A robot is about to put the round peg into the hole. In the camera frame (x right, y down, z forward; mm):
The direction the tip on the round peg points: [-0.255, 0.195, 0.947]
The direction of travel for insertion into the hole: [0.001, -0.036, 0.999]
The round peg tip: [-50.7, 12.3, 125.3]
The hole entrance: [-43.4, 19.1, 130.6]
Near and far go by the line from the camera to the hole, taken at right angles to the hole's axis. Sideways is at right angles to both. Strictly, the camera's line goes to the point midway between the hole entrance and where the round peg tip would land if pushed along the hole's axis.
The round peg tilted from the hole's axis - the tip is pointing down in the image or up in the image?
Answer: down

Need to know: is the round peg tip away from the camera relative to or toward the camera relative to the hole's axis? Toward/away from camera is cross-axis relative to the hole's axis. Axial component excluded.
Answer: away

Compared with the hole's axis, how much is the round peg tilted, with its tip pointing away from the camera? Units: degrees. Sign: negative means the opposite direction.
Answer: +19

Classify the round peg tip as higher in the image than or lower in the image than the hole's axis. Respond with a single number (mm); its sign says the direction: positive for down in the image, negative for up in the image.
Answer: -9
